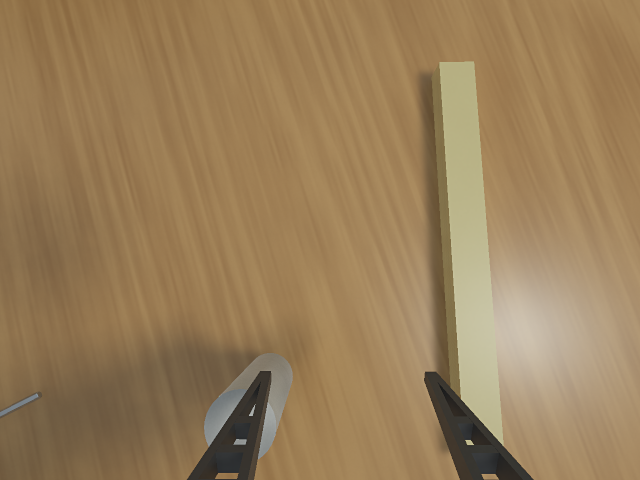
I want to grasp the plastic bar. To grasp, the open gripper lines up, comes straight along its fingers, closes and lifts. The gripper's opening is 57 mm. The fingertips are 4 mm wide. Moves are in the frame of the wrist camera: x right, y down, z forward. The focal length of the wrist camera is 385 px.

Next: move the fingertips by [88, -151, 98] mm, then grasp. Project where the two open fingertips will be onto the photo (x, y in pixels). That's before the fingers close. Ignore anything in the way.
[431, 80] and [522, 80]

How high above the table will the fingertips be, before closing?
8 mm

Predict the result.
It's held firmly, and lifts cleanly.

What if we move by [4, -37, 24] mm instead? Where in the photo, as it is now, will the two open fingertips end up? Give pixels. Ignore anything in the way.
[288, 271] and [419, 272]

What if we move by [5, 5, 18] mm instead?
[289, 373] and [425, 373]
